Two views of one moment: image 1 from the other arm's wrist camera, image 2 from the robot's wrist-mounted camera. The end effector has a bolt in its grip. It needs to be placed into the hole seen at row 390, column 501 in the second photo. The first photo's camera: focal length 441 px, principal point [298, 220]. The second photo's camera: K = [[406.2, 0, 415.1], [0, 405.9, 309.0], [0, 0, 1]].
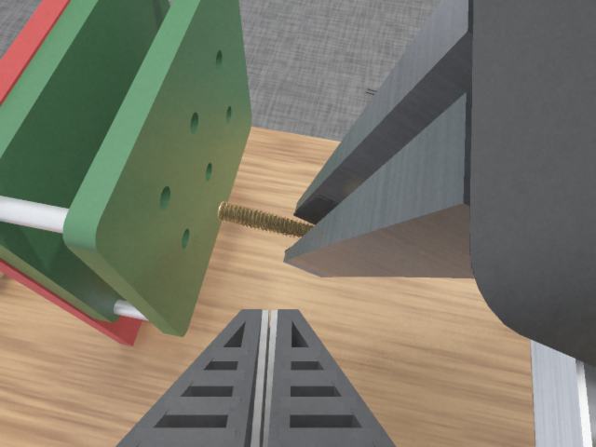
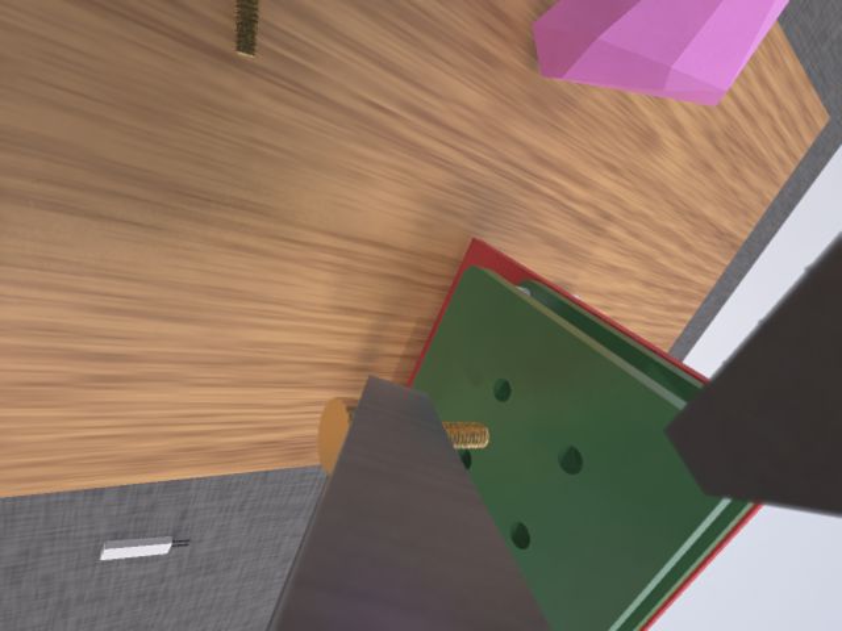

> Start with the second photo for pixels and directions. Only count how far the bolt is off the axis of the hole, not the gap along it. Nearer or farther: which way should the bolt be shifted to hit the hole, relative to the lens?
Farther
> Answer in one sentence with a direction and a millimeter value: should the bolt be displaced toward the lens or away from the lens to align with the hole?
It should be displaced 1.1 mm away from the lens.
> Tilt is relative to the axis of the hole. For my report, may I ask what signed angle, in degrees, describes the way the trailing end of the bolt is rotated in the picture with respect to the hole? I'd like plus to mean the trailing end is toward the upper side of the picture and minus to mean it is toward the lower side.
+3.2°
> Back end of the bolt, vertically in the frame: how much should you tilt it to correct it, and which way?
3.2°, down
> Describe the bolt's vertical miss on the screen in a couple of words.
Too far down
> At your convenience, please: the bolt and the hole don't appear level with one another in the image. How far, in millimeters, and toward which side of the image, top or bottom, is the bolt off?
Toward the bottom, 11.1 mm
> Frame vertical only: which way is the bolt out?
Toward the bottom
